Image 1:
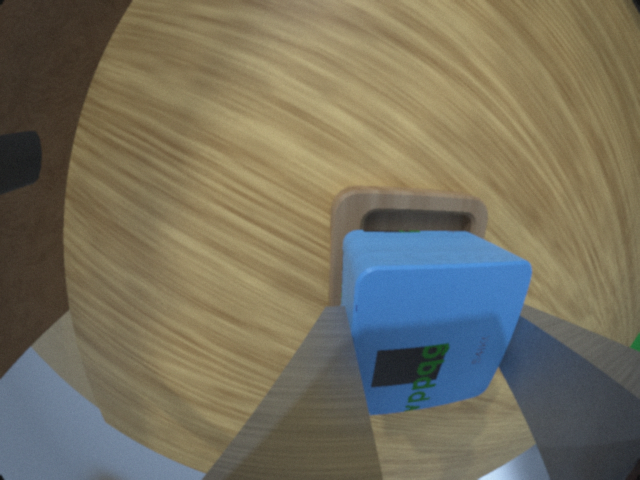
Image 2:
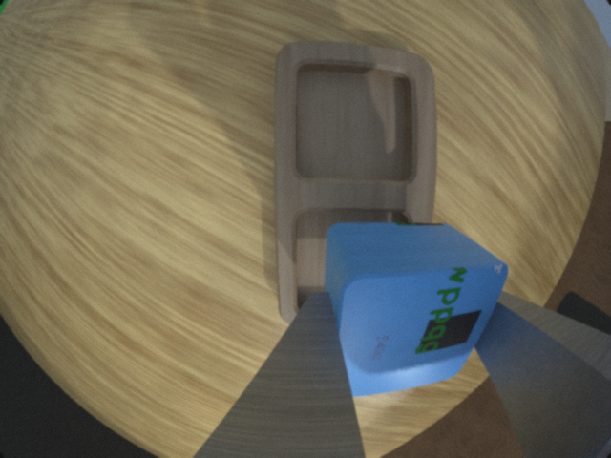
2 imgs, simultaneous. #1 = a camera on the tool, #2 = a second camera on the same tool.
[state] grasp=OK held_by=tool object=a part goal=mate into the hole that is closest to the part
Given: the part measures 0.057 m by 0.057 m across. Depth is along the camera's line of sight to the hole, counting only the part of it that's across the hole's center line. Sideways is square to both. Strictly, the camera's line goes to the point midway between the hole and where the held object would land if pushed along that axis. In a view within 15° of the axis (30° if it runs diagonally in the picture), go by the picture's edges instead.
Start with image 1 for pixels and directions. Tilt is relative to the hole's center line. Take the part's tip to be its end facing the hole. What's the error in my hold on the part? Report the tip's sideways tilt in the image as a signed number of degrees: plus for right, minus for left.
-3°
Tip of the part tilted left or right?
Left
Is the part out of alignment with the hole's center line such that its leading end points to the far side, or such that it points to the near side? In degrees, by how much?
5° to the far side
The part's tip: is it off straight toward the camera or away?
Away, by 5°.
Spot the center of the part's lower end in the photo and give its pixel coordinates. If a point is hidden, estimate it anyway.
[407, 295]
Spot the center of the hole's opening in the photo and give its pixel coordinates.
[417, 270]
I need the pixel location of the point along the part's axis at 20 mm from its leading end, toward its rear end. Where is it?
[423, 321]
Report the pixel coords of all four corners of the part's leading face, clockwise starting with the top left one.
[345, 231], [472, 233], [448, 340], [340, 349]
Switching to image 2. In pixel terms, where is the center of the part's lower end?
[387, 282]
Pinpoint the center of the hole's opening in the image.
[352, 268]
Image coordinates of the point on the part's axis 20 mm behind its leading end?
[402, 311]
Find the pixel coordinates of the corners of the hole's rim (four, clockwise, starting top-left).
[295, 211], [410, 213], [396, 311], [296, 315]
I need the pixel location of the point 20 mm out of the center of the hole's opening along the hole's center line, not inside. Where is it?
[361, 286]
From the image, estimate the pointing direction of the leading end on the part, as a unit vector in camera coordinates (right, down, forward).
[-0.01, -0.35, 0.94]
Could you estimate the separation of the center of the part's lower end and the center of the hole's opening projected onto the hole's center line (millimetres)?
21
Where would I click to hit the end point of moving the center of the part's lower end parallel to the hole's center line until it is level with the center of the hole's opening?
[375, 265]
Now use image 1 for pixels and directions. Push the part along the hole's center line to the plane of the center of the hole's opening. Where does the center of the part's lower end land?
[394, 273]
